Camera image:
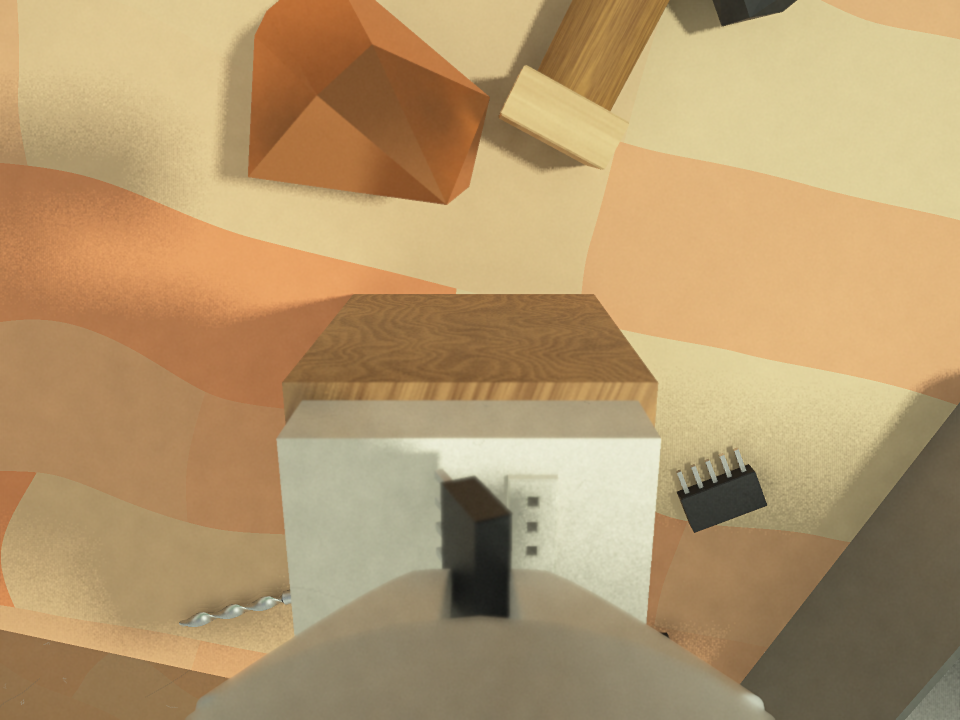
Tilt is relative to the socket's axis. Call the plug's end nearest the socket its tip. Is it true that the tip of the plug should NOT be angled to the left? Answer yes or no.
yes

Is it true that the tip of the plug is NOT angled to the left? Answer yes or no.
no

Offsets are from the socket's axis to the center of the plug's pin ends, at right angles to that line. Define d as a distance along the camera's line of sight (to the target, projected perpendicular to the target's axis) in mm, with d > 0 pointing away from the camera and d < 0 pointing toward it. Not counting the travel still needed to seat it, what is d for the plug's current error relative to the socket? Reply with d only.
-8

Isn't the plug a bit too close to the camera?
Yes

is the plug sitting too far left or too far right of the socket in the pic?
too far left

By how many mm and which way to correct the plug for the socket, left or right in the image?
17 mm right
